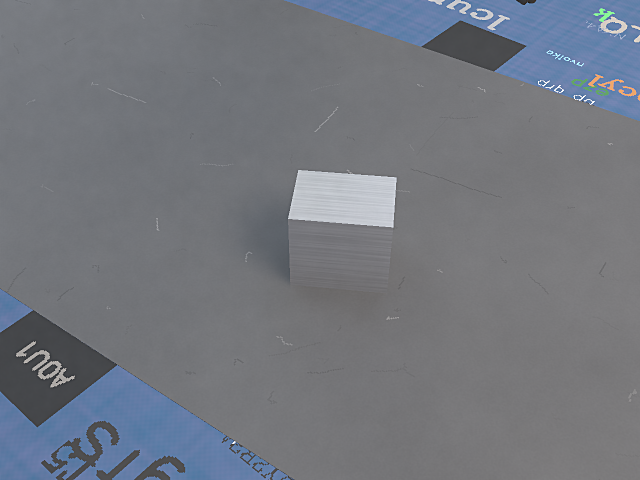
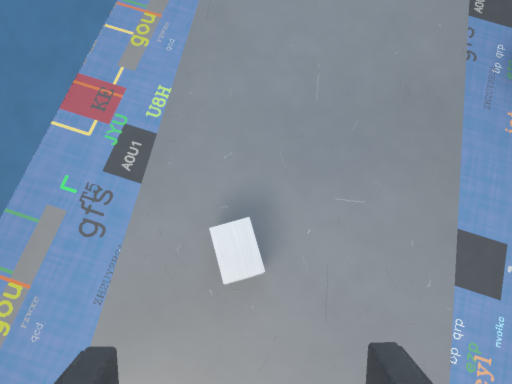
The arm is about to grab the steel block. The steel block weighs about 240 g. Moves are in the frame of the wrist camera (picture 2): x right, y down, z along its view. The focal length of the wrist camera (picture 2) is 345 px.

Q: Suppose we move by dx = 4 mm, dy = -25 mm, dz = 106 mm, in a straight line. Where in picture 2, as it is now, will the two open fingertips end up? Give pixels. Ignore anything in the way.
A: (195, 237) and (315, 237)

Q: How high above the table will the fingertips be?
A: 43 mm

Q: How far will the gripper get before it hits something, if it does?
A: All the way
